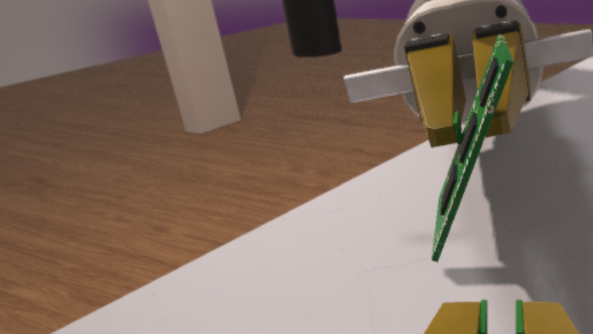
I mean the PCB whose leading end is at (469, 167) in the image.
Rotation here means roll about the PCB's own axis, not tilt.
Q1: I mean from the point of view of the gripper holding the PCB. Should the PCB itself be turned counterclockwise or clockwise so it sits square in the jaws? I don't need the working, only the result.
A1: Clockwise
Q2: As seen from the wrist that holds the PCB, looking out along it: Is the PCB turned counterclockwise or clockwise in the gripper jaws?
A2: Counterclockwise
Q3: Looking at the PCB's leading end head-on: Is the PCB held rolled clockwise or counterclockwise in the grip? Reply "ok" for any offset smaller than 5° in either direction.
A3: Clockwise
